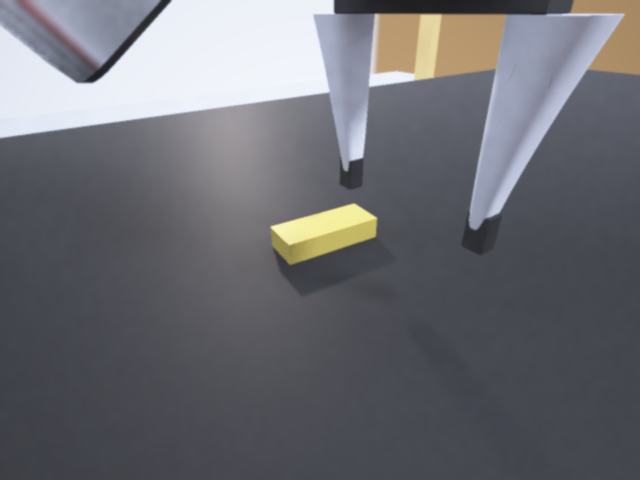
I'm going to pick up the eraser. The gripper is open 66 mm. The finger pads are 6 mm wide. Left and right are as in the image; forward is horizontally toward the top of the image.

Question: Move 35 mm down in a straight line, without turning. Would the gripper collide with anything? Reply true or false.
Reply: true
